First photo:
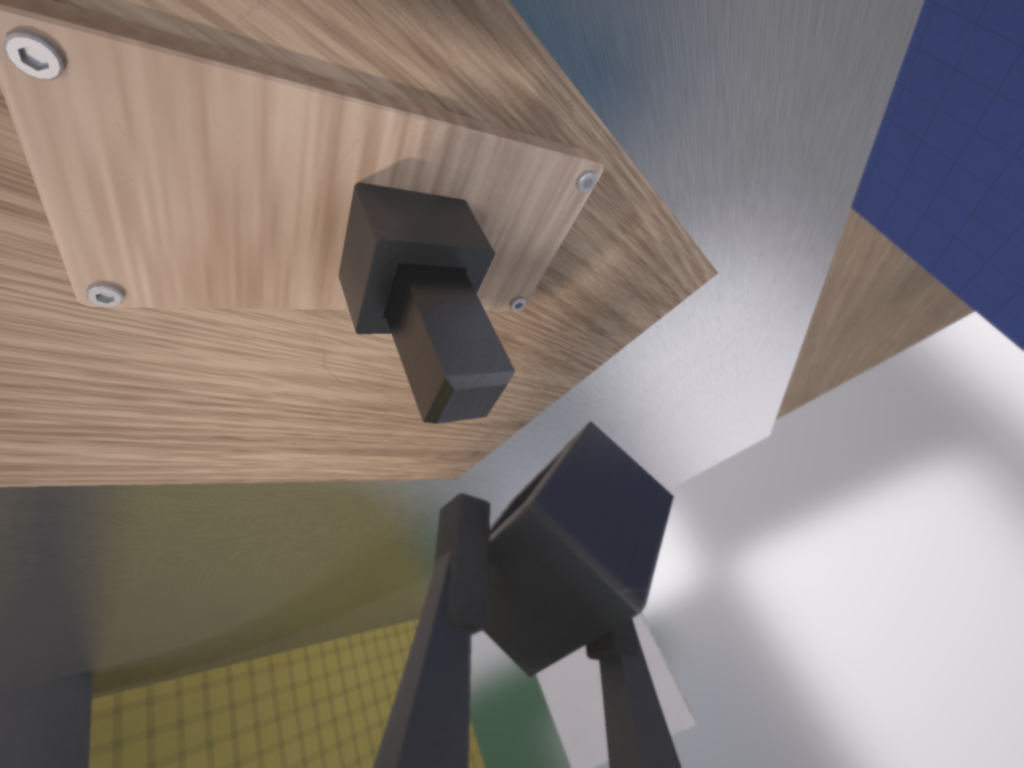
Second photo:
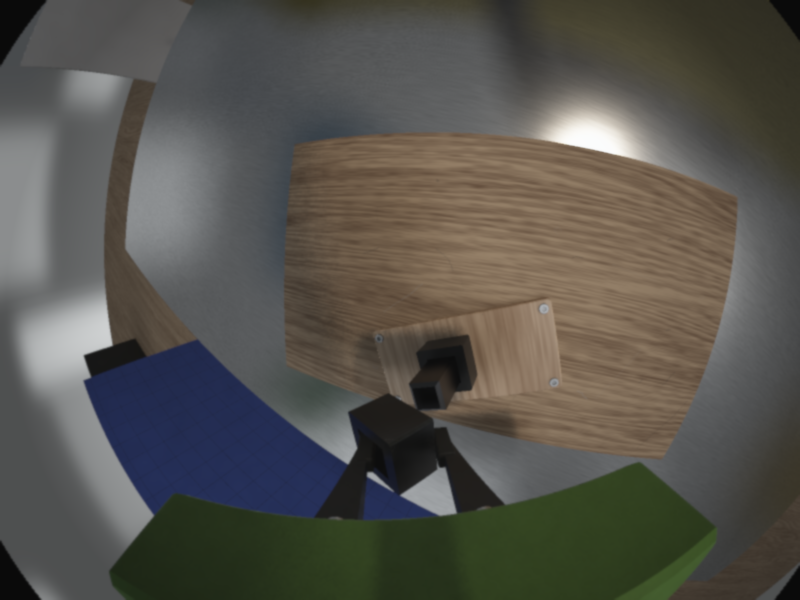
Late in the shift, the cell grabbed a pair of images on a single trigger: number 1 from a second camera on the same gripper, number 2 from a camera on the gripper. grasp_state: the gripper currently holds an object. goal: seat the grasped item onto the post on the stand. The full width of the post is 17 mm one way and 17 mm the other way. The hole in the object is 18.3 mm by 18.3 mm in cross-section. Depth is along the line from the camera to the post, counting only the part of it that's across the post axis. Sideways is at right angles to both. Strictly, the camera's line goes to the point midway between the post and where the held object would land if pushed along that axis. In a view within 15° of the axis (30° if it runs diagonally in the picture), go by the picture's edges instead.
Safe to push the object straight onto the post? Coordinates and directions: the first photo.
Not yet. Tilt the object's back end 23° left and 18° toward the camera, pivoting on its leading end. Twist it 12° counterclockwise, as seen from its back end. Shift the object 1.3 mm left and 3.6 mm away from the camera. Then guide it straight on.
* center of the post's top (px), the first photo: [471, 404]
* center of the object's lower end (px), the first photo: [519, 499]
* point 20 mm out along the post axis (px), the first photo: [506, 485]
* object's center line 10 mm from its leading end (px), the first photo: [558, 537]
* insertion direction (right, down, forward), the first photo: [-0.39, -0.79, 0.46]
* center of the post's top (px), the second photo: [426, 398]
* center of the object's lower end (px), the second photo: [412, 431]
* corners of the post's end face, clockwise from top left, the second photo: [411, 388], [435, 386], [440, 408], [417, 409]
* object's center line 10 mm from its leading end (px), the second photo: [394, 441]
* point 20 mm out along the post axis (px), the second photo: [412, 419]
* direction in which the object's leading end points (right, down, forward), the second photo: [0.77, -0.23, 0.60]
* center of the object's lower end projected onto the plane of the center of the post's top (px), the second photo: [429, 404]
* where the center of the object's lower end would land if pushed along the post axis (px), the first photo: [474, 394]
